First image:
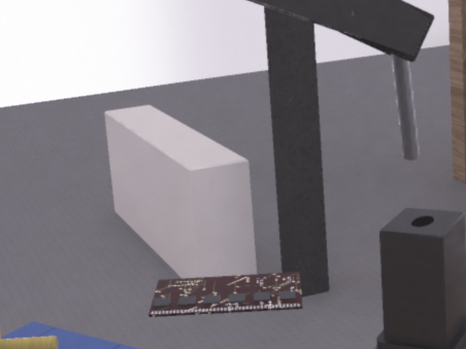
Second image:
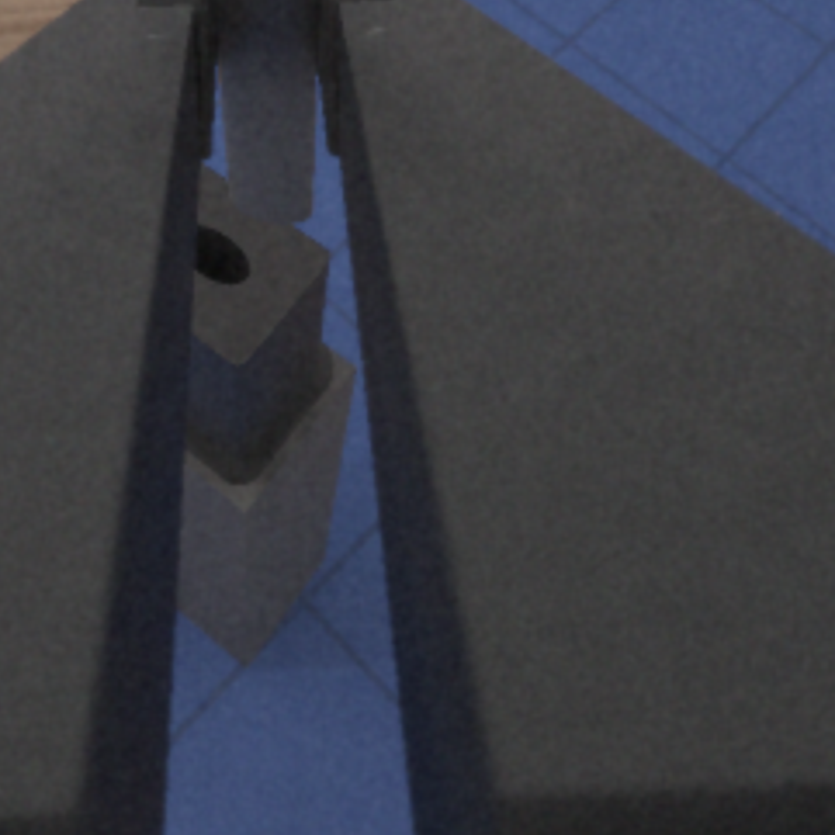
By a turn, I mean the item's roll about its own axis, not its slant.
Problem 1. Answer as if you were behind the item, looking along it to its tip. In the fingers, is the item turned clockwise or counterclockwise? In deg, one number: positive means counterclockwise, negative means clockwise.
-16.1

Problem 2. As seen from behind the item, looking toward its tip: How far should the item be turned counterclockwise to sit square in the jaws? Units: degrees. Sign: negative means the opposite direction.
16.1
